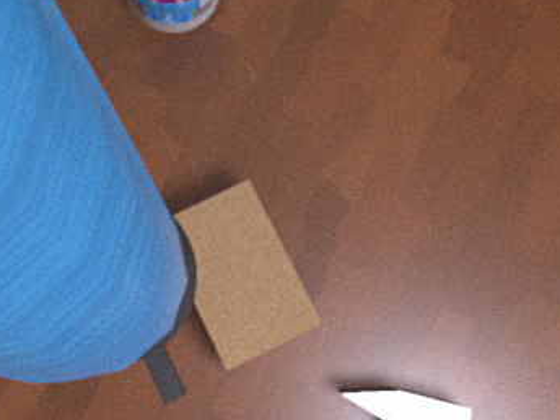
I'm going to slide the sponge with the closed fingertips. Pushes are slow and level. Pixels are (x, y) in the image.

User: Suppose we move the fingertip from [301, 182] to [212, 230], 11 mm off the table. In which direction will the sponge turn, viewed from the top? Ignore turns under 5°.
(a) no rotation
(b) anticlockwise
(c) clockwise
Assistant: b
